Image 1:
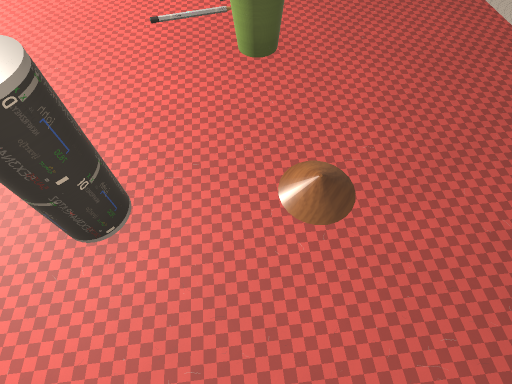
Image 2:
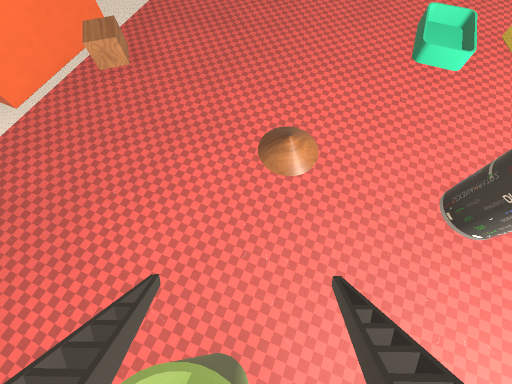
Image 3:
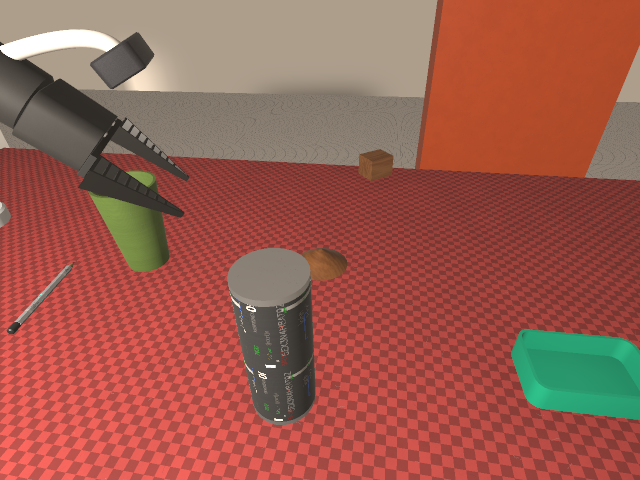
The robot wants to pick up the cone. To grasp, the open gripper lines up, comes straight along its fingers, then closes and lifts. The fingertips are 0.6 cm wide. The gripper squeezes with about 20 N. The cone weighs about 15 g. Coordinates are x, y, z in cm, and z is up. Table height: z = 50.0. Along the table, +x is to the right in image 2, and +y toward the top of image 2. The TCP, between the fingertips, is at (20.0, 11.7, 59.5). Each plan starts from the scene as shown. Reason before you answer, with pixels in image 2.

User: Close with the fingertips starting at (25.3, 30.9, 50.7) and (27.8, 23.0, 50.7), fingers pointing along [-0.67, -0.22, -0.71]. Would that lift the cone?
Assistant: Open fingertips: (299, 111) and (331, 171)
Their height above the table: 0.7 cm
Way in: clear.
Between the pads: nothing. They close 0.4 cm short of it.
Answer: No.

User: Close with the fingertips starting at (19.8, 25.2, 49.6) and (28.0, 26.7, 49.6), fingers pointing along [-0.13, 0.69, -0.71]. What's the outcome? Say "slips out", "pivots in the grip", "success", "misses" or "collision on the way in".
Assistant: Open fingertips: (250, 159) and (325, 146)
Their height above the table: -0.4 cm
Way in: a finger hits the table at (249, 163).
Answer: collision on the way in
